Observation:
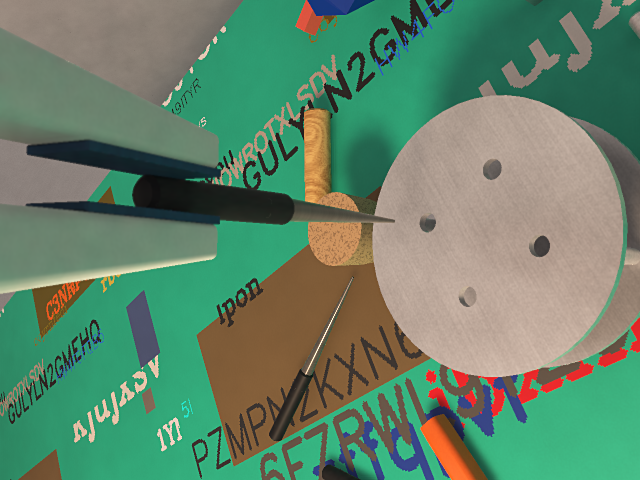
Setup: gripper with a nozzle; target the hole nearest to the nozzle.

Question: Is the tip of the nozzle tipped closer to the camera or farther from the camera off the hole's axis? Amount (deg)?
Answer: Farther, 10.9 degrees
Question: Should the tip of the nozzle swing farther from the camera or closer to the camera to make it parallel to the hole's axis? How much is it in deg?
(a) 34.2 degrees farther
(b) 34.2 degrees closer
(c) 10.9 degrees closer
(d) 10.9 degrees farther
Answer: c
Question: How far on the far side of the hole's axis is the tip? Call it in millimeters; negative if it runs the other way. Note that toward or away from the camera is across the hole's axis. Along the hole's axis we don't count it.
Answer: 0
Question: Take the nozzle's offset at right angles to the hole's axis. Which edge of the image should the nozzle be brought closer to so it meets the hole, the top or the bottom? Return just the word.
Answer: top
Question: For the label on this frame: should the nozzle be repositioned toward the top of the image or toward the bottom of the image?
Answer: Top
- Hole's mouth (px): (427, 222)
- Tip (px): (393, 221)
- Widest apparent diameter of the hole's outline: 20 px
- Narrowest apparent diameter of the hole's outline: 16 px
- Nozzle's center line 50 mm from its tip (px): (295, 210)
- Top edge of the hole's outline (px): (428, 212)
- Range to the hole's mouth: 21.3 cm
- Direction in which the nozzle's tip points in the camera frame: [0.55, 0.02, 0.84]
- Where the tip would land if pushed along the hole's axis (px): (427, 224)
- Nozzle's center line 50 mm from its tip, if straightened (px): (266, 207)
